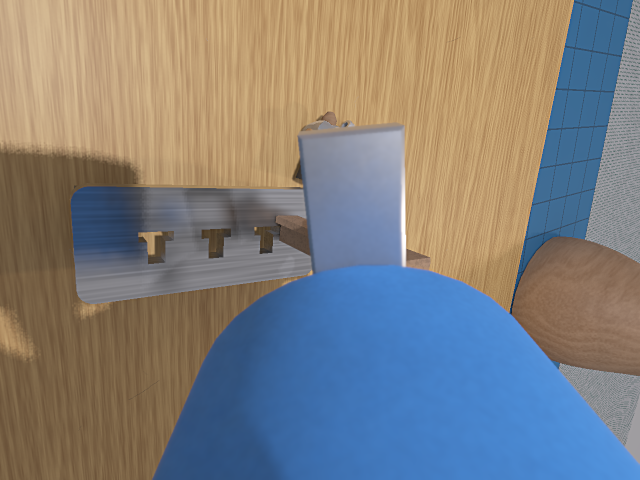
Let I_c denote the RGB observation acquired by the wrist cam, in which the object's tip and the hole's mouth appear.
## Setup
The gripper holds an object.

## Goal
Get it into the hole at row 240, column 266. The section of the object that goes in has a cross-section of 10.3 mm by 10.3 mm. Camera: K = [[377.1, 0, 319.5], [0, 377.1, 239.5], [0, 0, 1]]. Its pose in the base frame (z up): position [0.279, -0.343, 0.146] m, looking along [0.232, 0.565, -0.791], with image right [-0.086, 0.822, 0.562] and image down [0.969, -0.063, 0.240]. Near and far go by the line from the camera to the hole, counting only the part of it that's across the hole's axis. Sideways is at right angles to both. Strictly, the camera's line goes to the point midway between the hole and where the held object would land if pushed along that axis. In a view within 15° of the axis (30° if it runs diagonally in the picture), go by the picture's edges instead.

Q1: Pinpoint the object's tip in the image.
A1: (285, 228)
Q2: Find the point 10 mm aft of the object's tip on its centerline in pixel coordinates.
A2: (300, 234)
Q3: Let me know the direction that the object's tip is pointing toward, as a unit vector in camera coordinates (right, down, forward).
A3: [-0.63, -0.27, 0.73]
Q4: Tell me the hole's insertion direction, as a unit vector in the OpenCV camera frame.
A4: [-0.56, -0.24, 0.79]
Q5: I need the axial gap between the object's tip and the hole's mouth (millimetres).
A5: 1
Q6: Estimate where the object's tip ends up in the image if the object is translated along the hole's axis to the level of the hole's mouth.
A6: (284, 227)
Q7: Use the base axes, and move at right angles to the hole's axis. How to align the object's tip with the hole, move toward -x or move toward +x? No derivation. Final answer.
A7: +x
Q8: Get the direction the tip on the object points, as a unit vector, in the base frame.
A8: [-0.04, -0.09, -1.00]
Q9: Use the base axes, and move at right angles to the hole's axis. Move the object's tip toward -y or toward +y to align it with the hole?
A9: -y
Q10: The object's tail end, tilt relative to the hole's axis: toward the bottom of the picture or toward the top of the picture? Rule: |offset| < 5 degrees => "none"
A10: none
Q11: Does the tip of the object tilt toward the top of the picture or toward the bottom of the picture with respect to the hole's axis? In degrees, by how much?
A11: 0 degrees
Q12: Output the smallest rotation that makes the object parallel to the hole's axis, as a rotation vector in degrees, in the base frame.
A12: [5, -2, 0]
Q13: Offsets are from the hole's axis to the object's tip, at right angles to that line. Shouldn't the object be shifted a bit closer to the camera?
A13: Yes
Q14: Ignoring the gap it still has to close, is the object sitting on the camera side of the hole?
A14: No
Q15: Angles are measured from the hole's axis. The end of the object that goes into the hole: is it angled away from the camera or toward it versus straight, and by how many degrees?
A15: Toward the camera, 6°
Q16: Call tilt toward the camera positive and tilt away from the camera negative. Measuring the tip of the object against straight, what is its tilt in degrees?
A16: +6°
